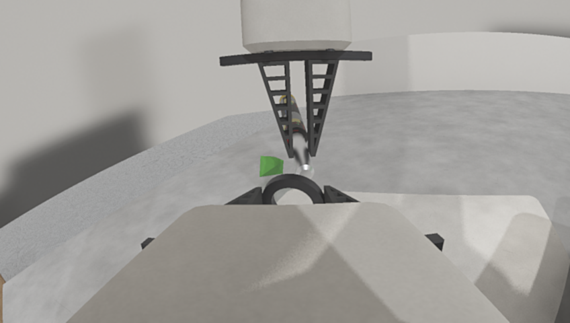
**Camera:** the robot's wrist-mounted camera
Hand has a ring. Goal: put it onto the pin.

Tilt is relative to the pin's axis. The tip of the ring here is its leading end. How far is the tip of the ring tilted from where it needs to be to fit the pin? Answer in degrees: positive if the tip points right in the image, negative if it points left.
+17°
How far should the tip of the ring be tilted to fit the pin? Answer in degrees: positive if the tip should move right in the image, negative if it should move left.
-17°
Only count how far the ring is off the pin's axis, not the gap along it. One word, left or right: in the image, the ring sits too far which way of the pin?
left
